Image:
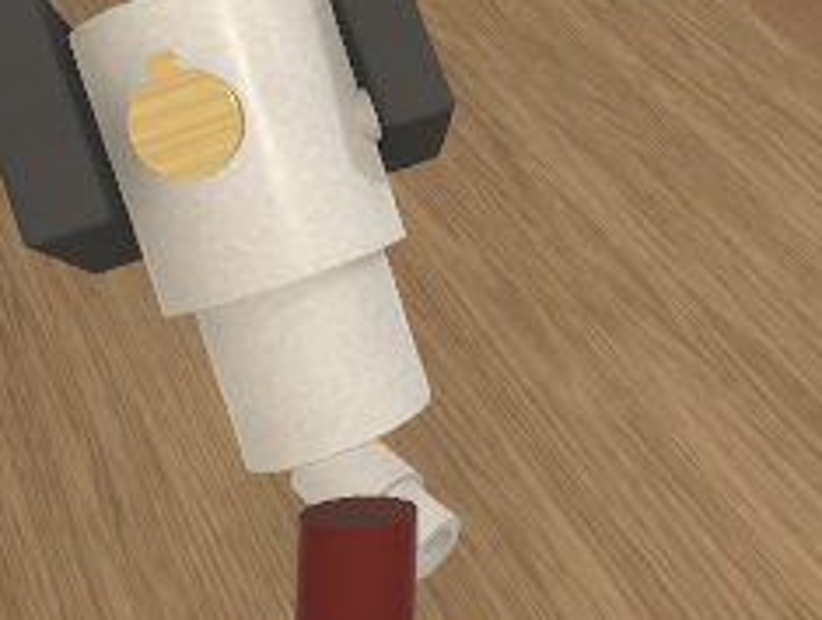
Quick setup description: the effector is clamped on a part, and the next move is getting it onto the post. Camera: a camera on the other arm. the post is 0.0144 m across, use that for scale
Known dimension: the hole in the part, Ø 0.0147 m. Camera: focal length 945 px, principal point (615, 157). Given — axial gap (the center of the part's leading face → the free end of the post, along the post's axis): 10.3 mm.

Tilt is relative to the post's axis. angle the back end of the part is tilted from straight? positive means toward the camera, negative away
+3°
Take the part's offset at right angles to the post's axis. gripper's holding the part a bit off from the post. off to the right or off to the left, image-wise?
to the left
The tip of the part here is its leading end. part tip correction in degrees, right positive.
-19
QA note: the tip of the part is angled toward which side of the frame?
Right
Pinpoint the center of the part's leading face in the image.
(342, 429)
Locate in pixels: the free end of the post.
(359, 511)
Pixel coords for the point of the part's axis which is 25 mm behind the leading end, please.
(278, 238)
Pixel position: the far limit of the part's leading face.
(342, 409)
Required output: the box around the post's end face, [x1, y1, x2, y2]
[298, 495, 417, 529]
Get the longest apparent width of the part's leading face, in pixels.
197
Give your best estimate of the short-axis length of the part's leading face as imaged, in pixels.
42
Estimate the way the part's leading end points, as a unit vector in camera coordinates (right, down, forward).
[0.30, 0.95, 0.05]
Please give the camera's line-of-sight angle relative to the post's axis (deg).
74
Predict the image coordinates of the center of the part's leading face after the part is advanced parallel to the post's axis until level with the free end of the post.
(339, 515)
